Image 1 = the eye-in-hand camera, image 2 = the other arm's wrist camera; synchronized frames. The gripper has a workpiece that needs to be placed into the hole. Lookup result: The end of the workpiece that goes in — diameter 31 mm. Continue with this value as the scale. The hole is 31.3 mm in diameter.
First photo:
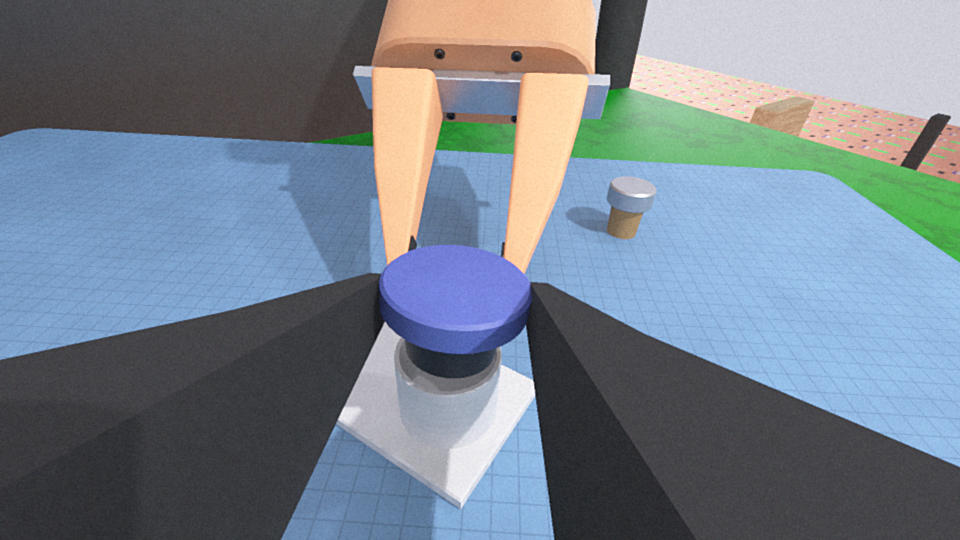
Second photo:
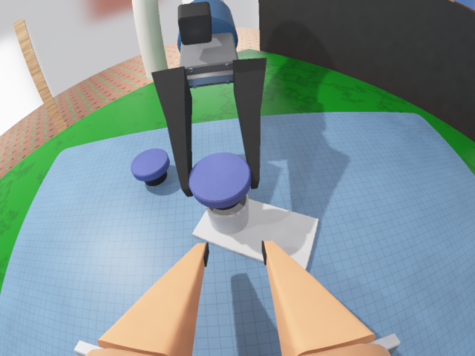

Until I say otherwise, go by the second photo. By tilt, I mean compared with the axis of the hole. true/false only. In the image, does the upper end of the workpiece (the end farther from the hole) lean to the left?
true
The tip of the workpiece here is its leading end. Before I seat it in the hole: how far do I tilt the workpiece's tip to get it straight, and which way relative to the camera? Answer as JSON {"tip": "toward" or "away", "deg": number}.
{"tip": "toward", "deg": 5}
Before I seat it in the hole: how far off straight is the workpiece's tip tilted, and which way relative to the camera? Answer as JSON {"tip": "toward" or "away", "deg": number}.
{"tip": "away", "deg": 5}
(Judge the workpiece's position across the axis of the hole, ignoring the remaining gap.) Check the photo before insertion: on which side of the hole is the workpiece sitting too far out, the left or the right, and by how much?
The left, 0.9 mm
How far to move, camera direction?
1.4 mm toward the camera.
